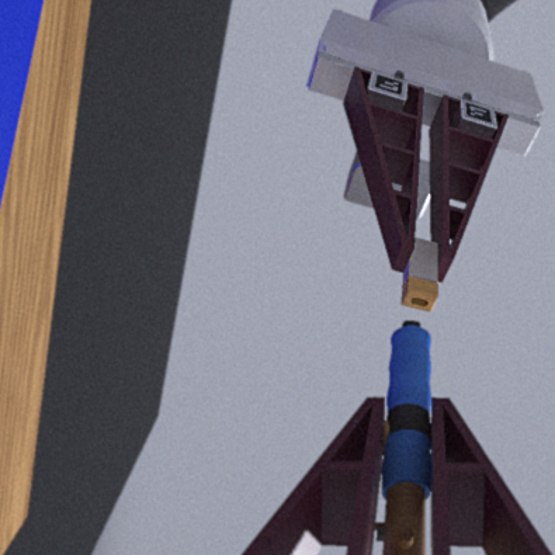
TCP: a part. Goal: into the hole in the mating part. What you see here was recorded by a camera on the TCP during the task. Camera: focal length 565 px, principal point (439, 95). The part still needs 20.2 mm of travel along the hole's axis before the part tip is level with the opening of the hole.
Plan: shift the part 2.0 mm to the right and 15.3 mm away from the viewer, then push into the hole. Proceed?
No. Roll the part 14 deg clockwise, as seen from its back end. Then make that move, and push it straight in.
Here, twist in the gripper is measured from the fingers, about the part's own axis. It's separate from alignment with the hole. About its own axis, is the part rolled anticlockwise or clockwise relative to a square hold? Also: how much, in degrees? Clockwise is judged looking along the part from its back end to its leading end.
Can't tell exactly from this view: somewhere between 11 deg clockwise and 18 deg anticlockwise. I'd look again from closer, or from another side.
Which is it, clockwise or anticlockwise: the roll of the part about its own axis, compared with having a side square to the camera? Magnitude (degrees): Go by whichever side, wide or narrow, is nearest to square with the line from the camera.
Unclear from this view: somewhere between 28 deg clockwise and 1 deg anticlockwise. A closer look or another angle would help.
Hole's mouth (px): (419, 302)
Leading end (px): (411, 323)
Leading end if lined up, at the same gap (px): (417, 362)
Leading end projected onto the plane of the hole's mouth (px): (414, 264)
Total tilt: 2 deg
